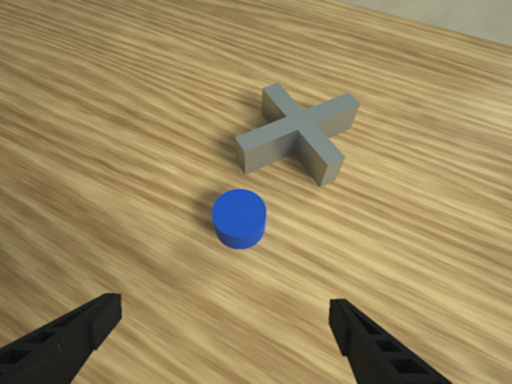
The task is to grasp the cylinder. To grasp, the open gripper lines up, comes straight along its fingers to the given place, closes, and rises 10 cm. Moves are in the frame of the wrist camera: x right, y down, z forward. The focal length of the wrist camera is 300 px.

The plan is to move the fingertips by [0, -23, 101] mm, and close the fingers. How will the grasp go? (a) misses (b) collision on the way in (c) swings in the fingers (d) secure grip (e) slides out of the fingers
a

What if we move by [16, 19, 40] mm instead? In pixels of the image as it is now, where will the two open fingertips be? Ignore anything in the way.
[185, 313] and [340, 317]

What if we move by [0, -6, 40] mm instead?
[156, 266] and [310, 270]

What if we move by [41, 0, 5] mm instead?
[227, 301] and [425, 306]

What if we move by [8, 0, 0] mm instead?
[141, 305] and [348, 310]
